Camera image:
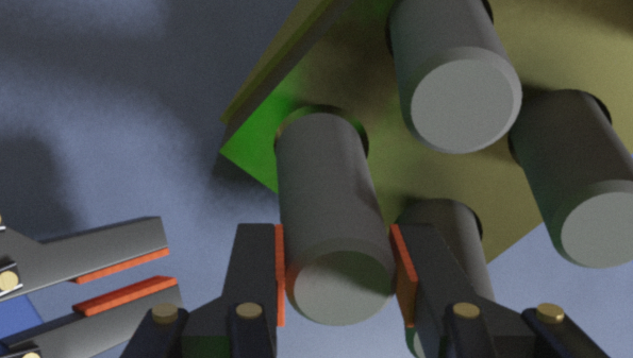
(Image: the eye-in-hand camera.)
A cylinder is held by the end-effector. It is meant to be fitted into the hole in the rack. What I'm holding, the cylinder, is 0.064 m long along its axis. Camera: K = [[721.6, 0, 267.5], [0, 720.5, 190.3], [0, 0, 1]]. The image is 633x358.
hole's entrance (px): (321,147)
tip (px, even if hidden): (318,148)
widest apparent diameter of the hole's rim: 96 px
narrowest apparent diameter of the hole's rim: 83 px
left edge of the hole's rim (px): (273,144)
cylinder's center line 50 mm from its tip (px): (335,250)
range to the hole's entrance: 21.6 cm
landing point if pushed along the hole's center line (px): (318,144)
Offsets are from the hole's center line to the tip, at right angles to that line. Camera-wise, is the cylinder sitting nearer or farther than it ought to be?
nearer
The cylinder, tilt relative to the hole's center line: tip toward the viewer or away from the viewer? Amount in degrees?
away, 1 degree
